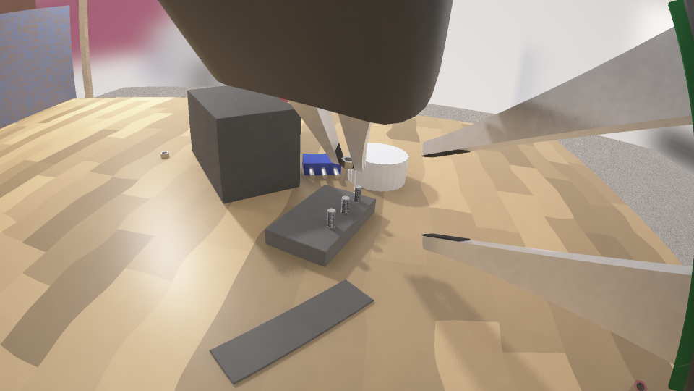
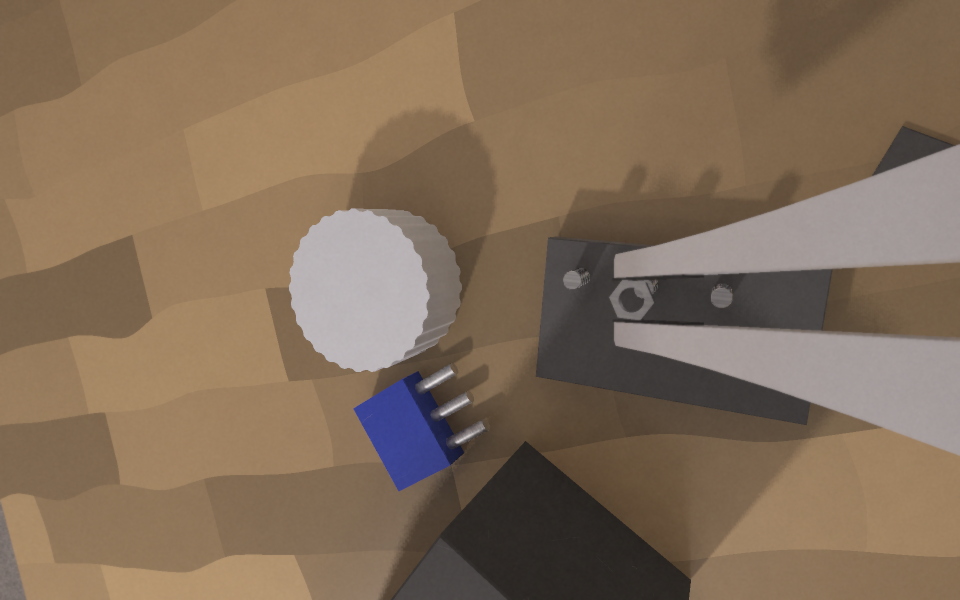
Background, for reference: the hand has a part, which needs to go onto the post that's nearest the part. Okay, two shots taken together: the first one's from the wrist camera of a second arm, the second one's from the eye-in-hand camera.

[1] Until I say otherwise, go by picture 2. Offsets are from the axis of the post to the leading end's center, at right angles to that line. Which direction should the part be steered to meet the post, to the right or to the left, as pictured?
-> It should be steered to the left.
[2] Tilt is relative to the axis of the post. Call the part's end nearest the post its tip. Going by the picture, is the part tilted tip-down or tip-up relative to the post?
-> tip-down
